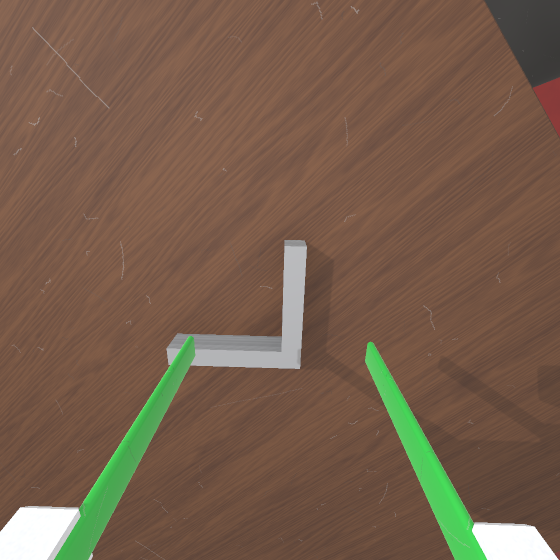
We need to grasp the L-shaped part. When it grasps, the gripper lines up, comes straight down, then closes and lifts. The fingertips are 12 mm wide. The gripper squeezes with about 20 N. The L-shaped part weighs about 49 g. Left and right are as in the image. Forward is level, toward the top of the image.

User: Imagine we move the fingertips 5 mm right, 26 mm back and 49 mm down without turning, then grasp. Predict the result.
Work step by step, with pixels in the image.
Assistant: Open fingertips: [228, 340] and [350, 343]
Their height above the table: 29 mm
Way in: clear.
Between the pads: nothing. They close 7 mm short of it.
Answer: The fingers miss it, and close on air.
